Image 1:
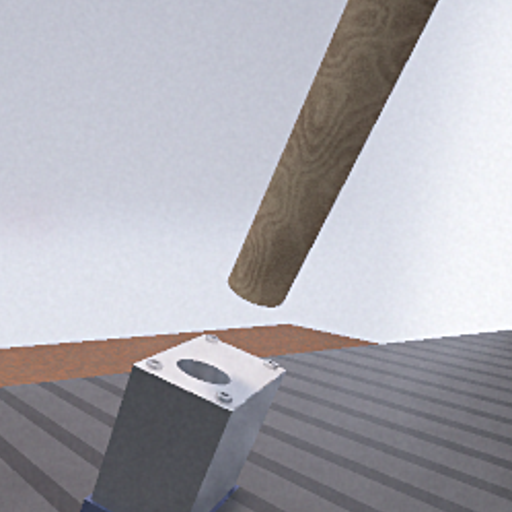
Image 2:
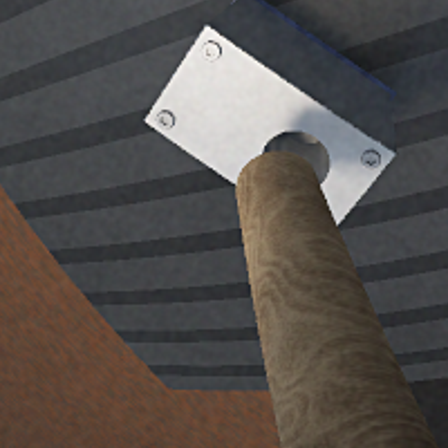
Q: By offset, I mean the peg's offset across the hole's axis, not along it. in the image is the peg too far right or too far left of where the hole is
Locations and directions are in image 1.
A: too far right
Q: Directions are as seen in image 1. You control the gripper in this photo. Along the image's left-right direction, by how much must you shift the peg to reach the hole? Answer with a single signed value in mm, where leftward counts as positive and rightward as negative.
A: +6.7 mm
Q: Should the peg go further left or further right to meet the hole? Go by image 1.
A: left
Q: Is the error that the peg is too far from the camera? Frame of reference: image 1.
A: Yes
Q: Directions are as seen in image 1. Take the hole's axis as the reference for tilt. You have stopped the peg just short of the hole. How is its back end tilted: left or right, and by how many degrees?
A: Right, 3°
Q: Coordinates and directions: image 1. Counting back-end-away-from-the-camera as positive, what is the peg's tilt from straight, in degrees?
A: -15 degrees
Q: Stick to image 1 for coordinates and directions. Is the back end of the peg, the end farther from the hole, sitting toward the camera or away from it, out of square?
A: Toward the camera
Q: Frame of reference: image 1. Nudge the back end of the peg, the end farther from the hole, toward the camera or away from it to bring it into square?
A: Away from it
